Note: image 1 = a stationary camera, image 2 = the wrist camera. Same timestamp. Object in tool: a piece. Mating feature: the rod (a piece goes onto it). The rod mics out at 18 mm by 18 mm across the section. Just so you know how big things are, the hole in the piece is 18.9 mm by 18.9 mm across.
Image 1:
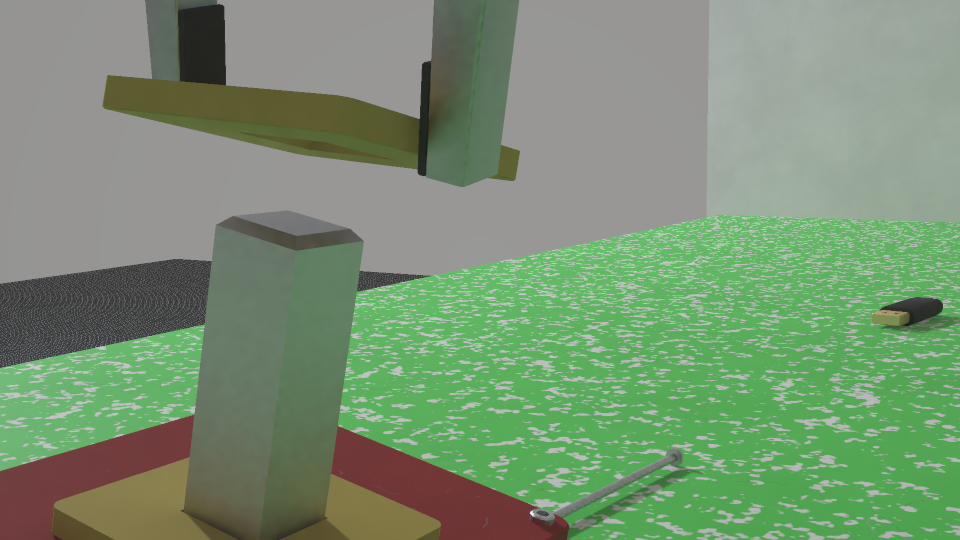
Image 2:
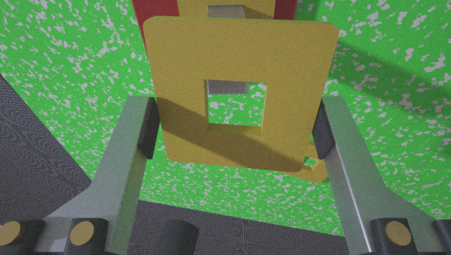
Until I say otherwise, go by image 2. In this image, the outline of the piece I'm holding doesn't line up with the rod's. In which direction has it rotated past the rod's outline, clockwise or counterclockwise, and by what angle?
Clockwise, 1.6°.
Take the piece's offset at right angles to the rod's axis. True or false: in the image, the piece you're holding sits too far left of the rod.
False
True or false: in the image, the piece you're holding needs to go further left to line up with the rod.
True
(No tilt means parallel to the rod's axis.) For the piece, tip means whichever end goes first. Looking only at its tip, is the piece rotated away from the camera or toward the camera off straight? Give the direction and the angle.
Away from the camera, 10.3°
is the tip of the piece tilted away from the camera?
yes
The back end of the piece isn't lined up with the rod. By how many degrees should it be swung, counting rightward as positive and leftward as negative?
+6.1°
